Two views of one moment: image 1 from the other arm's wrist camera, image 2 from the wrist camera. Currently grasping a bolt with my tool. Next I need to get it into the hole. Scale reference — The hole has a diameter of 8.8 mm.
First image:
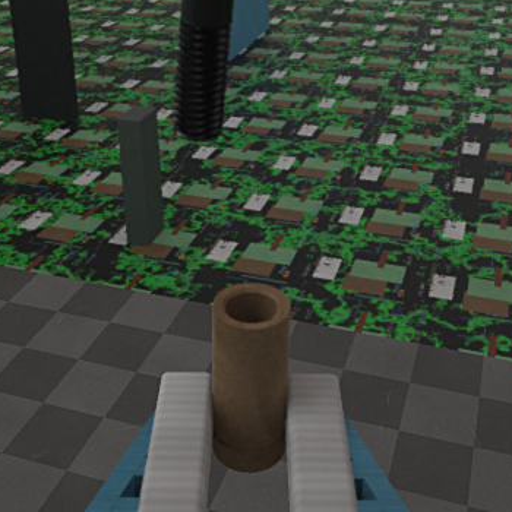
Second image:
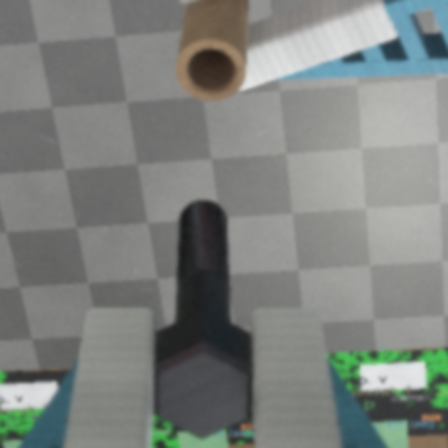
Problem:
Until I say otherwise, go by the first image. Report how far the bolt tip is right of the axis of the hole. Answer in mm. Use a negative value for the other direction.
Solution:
-9
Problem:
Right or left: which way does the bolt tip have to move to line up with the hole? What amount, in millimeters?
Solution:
9 mm right
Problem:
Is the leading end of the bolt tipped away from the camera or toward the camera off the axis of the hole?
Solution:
Away
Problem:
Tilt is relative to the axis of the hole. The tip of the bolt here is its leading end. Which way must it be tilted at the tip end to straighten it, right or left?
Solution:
right
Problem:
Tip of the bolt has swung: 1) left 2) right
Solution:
1
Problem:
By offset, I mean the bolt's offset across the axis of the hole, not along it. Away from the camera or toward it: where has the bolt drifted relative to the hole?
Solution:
Away from it
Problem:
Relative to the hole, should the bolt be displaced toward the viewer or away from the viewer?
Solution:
Toward the viewer
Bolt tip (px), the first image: (197, 130)
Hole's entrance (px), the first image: (251, 304)
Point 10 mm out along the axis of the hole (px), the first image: (252, 251)
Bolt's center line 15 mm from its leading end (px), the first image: (204, 42)
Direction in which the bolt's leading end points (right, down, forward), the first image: [-0.10, 0.91, 0.41]
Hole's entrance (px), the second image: (210, 70)
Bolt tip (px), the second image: (203, 220)
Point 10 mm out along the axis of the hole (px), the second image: (208, 101)
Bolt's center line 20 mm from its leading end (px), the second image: (203, 298)
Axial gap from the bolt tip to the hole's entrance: 29 mm
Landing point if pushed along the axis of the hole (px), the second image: (212, 117)
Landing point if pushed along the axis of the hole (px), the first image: (198, 290)
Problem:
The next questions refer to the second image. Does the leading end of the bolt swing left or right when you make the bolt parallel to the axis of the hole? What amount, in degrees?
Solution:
3° right
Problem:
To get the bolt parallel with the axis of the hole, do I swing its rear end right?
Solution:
No
